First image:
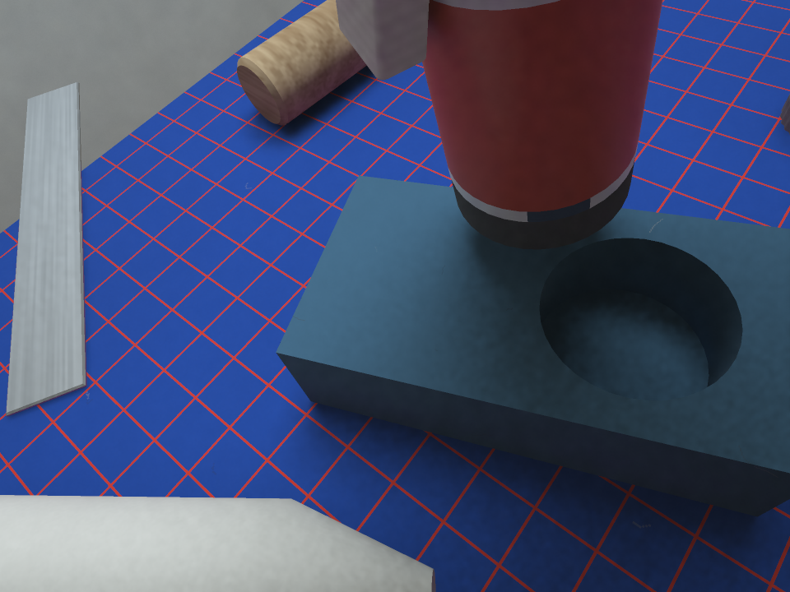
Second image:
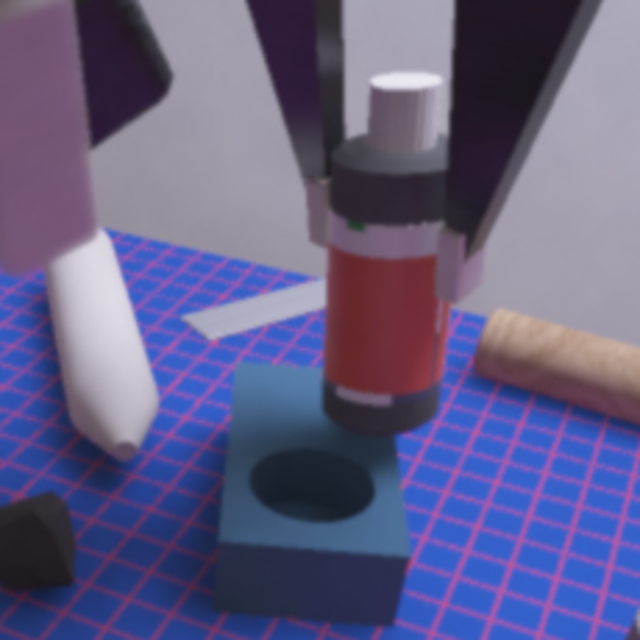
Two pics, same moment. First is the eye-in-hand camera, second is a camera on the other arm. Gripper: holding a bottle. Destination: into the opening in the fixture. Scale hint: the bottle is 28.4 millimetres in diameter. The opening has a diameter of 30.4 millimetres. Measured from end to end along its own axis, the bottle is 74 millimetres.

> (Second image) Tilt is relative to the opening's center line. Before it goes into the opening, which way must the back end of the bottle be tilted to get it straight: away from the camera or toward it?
The back end must be tilted 4° toward the camera.
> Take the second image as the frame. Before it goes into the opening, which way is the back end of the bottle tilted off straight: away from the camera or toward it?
The back end is tilted 4° away from the camera.
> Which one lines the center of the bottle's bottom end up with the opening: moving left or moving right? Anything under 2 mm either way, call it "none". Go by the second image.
Left
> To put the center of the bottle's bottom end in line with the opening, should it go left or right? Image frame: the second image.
Left
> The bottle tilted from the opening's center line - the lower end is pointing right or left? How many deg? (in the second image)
6° right
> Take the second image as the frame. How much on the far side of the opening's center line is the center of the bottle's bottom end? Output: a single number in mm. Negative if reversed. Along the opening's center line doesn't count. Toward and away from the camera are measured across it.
20.5
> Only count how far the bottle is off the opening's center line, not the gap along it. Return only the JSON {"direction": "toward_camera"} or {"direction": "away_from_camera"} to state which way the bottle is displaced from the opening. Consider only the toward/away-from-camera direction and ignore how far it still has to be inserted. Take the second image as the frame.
{"direction": "away_from_camera"}
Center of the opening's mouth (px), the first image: (636, 311)
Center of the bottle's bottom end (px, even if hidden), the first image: (539, 186)
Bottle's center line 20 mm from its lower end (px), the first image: (535, 93)
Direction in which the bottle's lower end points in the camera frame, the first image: [0.25, 0.48, 0.84]
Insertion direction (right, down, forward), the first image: [0.15, 0.54, 0.83]
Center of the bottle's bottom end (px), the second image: (378, 412)
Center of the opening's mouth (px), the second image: (311, 484)
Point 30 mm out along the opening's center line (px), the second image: (328, 372)
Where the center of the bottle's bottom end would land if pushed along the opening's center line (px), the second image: (372, 445)
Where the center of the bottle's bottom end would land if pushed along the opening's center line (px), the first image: (536, 223)
